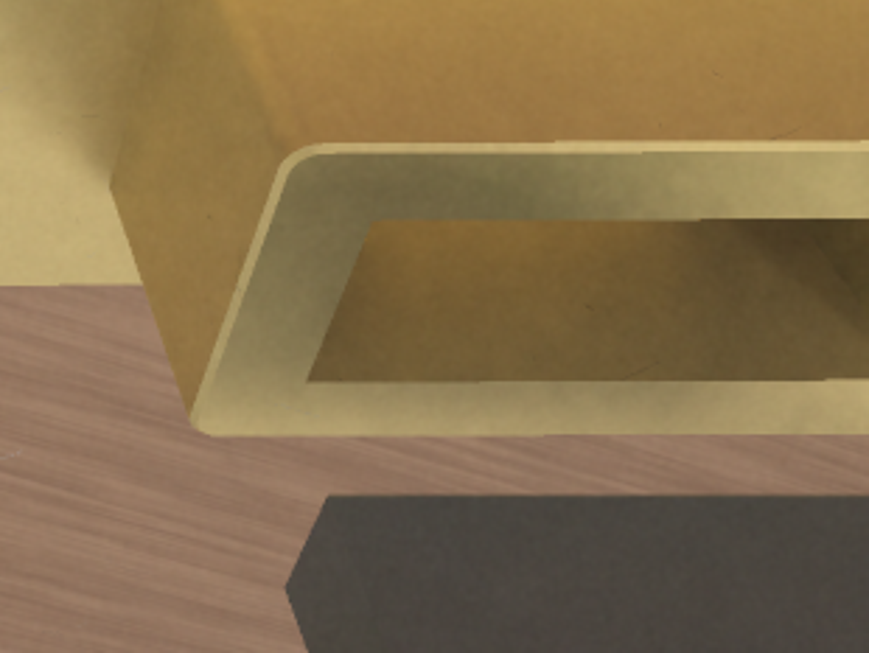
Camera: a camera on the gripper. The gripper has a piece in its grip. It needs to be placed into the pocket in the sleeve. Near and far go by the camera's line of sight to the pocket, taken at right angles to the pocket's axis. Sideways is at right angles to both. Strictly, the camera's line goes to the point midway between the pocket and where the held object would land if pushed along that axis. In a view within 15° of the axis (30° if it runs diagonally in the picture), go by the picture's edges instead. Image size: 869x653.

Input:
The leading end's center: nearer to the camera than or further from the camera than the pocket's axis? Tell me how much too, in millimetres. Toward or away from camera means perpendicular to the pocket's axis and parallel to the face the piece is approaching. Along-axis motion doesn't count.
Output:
further, 8.2 mm
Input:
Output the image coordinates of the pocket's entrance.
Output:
[655, 303]
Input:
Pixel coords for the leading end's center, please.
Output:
[571, 537]
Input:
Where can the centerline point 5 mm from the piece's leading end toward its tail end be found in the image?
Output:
[613, 619]
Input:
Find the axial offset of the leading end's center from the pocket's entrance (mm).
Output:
7.5 mm
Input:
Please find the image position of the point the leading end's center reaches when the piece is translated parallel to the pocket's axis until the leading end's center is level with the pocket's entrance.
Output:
[514, 425]
